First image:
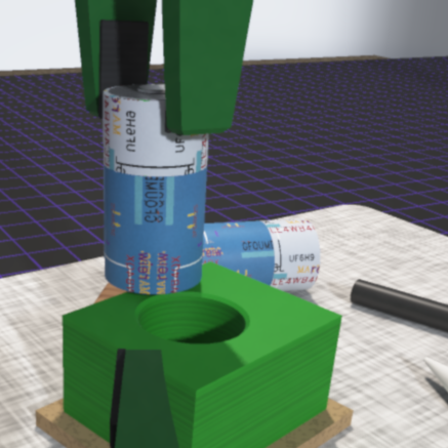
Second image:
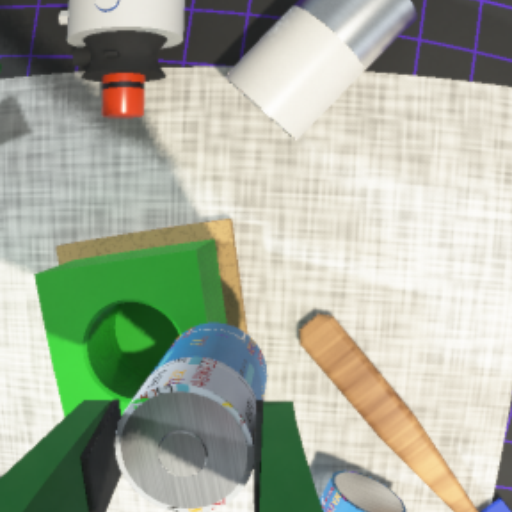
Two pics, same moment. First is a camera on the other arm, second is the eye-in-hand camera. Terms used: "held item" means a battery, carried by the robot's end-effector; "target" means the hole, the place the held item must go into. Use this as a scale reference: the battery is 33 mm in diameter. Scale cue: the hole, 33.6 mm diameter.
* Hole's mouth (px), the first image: (192, 316)
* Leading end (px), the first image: (153, 275)
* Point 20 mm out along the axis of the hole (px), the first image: (196, 256)
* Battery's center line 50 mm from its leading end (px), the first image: (156, 127)
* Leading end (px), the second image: (215, 372)
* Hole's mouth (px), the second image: (133, 352)
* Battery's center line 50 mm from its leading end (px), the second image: (190, 433)
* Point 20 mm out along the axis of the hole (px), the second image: (114, 371)
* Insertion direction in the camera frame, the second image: [0.08, -0.29, 0.95]
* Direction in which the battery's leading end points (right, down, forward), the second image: [0.04, -0.29, 0.96]
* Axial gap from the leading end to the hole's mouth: 1.9 mm
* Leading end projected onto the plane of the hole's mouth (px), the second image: (216, 370)
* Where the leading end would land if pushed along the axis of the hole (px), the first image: (152, 280)
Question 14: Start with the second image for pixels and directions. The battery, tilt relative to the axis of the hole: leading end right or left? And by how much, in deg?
Left, 2 degrees
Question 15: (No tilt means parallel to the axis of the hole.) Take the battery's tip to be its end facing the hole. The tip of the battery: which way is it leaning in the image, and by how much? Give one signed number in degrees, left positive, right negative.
2°
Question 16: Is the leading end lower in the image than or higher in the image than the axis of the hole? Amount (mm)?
Lower, 5.5 mm
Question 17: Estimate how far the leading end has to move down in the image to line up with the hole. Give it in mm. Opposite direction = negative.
-5.5
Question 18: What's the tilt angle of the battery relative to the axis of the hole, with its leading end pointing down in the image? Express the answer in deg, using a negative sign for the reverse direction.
0
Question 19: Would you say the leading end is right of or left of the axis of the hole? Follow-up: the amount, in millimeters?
Right, 27.8 mm
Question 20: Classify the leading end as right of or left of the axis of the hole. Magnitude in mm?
Right, 27.8 mm
